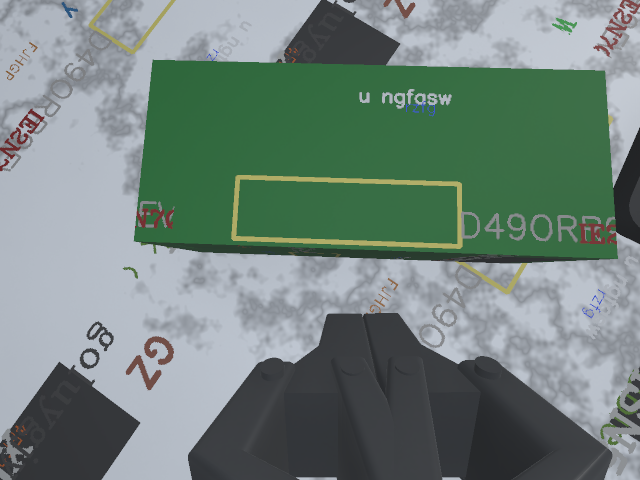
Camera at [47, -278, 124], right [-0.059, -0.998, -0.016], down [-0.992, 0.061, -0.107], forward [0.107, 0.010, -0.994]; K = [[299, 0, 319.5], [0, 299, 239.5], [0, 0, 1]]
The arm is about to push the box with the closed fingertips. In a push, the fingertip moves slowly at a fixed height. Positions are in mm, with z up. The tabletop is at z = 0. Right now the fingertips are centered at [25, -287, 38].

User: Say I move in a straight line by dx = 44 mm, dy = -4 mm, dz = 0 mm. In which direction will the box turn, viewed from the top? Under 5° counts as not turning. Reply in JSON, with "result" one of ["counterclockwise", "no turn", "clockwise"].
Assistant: {"result": "no turn"}
